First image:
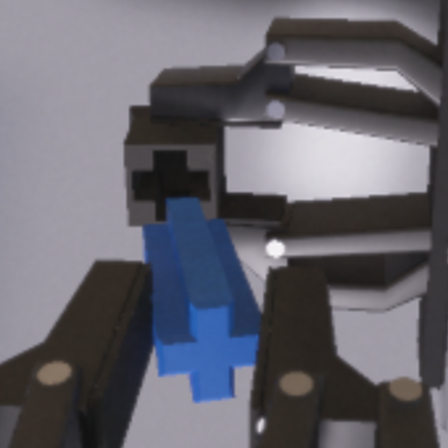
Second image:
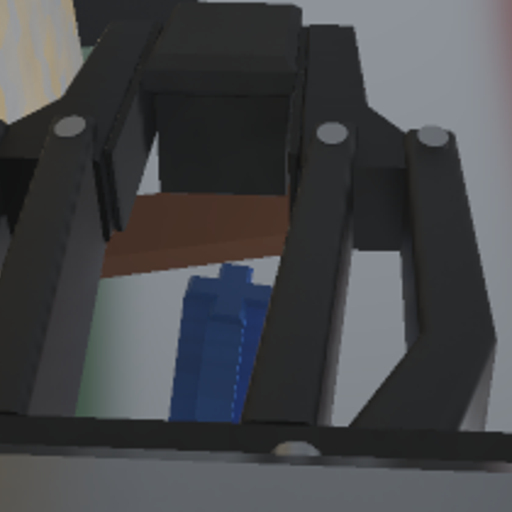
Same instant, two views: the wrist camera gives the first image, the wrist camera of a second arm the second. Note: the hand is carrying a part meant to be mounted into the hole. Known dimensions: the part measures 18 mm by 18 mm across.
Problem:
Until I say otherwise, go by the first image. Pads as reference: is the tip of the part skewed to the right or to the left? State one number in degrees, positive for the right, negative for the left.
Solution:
-15

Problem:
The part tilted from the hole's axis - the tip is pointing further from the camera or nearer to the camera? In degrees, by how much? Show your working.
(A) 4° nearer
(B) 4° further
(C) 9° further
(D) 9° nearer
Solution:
Tip at (183, 234)
50 mm back along its center line: (210, 339)
If it were straight, that would be at (160, 374)
The difference has a component of 37.8 px nearer to the camera
At about 5.04 px/mm, that's 37.8 / 5.04 = 7.5 mm
Its rear end leans asin(7.5 / 50) = 9° that way, so its tip points further from the camera
Answer: C

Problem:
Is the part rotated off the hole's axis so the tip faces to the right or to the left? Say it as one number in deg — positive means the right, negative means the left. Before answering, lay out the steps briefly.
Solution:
Tip at (183, 234)
50 mm back along its center line: (210, 339)
If it were straight, that would be at (160, 374)
The difference has a component of 42.0 px to the right
At about 5.93 px/mm, that's 42.0 / 5.93 = 7.1 mm
Its rear end leans asin(7.1 / 50) = 8° that way, so its tip points to the left
Answer: -8
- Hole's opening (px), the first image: (171, 185)
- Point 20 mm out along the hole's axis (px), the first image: (163, 221)
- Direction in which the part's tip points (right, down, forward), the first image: [-0.22, -0.20, 0.96]
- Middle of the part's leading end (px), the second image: (232, 288)
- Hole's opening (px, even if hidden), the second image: (232, 157)
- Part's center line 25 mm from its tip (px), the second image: (217, 404)
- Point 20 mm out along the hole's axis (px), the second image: (234, 243)
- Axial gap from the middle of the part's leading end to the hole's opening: 26.3 mm
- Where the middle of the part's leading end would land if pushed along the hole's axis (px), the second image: (229, 173)
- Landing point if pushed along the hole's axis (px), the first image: (190, 186)

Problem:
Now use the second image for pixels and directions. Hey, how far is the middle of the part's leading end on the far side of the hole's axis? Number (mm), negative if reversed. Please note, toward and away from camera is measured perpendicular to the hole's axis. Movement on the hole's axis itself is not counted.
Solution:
-5.0

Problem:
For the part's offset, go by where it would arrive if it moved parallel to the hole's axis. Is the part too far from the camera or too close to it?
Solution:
Too close to the camera, by 5.0 mm.
